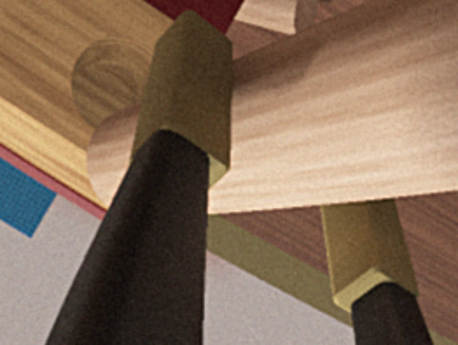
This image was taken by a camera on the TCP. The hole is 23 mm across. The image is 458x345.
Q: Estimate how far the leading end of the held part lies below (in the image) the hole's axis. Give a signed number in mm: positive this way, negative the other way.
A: 18.2
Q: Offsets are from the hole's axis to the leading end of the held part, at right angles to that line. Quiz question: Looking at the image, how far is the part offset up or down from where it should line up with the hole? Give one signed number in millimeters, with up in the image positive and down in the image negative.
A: -18.2 mm
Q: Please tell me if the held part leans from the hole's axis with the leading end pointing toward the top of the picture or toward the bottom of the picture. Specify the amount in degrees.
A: up, 1°
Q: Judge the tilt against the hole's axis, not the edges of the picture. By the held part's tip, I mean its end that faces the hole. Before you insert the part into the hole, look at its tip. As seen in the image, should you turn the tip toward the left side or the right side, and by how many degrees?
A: The right side, 8 degrees
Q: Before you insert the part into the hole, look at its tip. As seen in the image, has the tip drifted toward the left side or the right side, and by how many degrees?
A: The left side, 8 degrees
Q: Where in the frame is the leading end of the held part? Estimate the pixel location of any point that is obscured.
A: (139, 162)
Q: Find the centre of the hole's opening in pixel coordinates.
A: (123, 86)
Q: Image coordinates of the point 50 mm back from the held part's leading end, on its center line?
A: (285, 126)
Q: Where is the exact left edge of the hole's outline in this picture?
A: (71, 81)
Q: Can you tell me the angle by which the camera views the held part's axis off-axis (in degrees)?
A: 23°
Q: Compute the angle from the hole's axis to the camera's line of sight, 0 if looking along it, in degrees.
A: 19°
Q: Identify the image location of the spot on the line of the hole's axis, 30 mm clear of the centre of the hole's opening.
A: (162, 48)
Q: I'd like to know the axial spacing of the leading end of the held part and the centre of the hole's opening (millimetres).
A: 13.8 mm
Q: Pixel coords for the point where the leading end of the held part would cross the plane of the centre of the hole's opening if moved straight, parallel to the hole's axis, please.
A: (123, 170)
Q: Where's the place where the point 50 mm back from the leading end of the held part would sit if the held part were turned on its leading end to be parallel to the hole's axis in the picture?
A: (236, 113)
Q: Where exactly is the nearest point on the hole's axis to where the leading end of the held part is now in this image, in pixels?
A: (139, 70)
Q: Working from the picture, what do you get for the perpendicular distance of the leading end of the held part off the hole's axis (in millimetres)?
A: 18.2 mm
